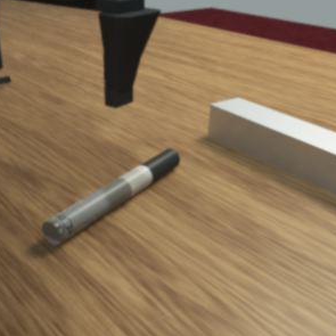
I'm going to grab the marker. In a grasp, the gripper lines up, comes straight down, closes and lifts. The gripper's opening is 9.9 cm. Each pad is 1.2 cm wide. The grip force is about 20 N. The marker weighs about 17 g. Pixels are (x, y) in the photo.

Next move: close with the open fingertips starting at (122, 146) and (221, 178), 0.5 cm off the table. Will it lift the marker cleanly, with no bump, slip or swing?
Yes
